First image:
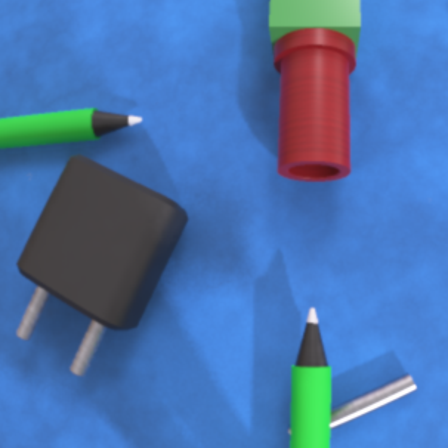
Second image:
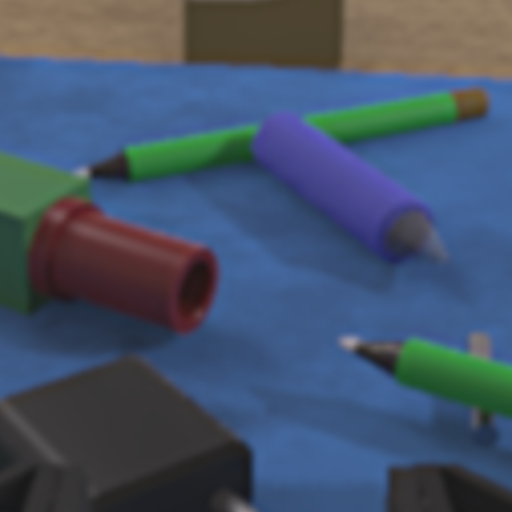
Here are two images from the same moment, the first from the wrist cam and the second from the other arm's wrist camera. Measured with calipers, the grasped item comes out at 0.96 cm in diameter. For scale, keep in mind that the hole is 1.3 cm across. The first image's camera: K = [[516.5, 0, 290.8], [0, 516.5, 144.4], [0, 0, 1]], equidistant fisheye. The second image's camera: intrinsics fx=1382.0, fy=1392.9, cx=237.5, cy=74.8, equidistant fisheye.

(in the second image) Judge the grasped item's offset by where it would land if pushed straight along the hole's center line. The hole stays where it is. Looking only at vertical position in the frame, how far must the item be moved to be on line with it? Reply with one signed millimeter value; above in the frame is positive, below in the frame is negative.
+1 mm
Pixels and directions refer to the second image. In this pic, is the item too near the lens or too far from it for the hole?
Too far
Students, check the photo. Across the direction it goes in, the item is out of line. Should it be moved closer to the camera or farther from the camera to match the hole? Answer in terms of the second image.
Closer
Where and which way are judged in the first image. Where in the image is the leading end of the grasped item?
[312, 308]
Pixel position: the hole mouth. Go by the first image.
[314, 172]
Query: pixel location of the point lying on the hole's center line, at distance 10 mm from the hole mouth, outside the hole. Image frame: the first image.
[313, 210]
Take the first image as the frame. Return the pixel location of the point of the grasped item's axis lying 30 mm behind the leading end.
[310, 428]
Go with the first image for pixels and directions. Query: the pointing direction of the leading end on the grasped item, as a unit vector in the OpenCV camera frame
[0.02, -0.94, 0.33]
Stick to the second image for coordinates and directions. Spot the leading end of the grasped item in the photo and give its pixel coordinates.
[340, 342]
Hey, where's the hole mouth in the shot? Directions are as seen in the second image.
[195, 291]
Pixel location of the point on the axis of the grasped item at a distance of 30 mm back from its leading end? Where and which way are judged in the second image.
[480, 384]
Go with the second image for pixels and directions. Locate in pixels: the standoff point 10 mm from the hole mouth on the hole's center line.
[236, 304]
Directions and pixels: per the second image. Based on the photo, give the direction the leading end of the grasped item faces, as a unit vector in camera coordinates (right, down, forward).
[-0.86, -0.19, 0.48]
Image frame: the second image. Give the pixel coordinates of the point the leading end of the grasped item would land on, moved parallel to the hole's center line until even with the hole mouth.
[195, 296]
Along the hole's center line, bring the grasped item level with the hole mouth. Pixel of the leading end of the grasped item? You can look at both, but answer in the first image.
[314, 173]
